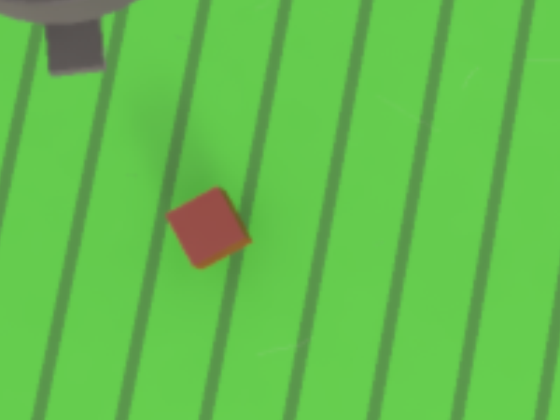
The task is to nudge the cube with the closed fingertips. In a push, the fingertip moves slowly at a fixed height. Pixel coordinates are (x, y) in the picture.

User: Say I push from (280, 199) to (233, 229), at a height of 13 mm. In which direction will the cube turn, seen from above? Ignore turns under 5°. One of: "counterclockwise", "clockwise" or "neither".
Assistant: clockwise
